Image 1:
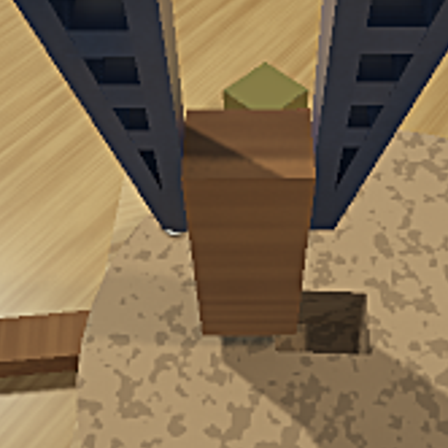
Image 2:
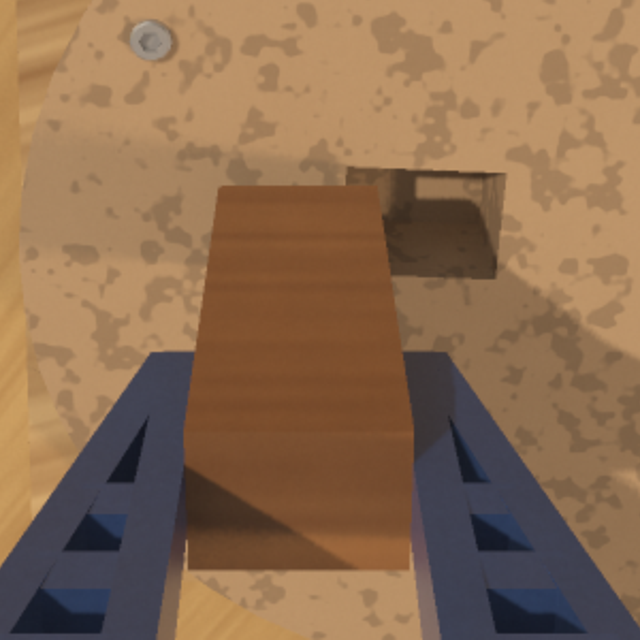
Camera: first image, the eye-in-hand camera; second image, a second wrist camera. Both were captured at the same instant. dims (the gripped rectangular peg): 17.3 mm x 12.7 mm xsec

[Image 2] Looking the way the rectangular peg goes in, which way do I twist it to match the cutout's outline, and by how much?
Clockwise, 3°
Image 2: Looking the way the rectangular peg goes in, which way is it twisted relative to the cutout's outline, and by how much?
Counterclockwise, 3°
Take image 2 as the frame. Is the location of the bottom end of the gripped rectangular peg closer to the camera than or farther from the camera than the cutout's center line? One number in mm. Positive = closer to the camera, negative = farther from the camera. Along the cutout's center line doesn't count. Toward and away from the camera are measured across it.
+2.4
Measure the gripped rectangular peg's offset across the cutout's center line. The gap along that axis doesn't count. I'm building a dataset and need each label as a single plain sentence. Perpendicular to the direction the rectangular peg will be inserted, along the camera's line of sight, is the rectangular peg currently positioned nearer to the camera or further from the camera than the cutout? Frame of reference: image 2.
It is positioned nearer to the camera.
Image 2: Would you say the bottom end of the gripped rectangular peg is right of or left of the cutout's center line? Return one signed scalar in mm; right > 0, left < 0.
-14.1
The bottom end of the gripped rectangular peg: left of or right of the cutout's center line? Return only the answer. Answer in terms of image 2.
left
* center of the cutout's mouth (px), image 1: [321, 321]
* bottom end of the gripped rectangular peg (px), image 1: [248, 305]
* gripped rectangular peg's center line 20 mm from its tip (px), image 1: [248, 245]
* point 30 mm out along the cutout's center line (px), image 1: [338, 232]
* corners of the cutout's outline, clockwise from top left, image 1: [275, 289], [366, 292], [371, 355], [274, 351]
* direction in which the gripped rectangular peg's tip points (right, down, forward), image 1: [0.02, 0.59, 0.81]
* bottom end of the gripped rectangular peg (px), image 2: [297, 238]
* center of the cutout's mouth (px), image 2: [422, 224]
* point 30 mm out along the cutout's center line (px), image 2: [453, 369]
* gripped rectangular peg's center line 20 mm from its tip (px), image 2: [298, 333]
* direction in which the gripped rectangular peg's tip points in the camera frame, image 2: [0.00, -0.32, 0.95]
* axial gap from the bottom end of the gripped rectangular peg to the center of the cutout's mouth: 5.2 mm
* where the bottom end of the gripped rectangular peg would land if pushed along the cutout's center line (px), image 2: [297, 218]
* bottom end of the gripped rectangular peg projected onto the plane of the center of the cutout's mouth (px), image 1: [248, 317]
